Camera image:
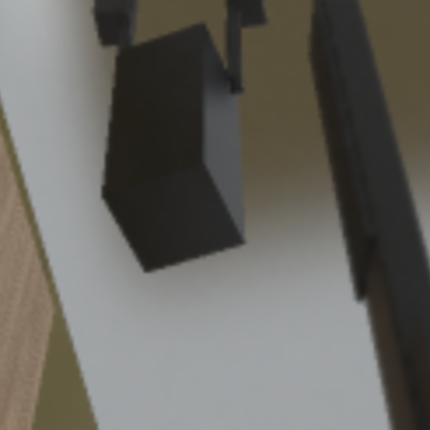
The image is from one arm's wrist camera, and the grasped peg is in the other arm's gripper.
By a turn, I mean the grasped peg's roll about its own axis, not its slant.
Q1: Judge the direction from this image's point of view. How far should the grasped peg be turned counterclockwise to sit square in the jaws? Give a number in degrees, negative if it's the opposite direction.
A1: -13

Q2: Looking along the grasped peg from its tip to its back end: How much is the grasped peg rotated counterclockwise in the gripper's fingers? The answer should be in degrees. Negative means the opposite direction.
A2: 13

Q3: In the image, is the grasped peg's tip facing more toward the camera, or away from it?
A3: Toward

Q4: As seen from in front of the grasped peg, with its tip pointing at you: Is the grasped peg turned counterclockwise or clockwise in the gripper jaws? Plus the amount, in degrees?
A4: Counterclockwise, 13°
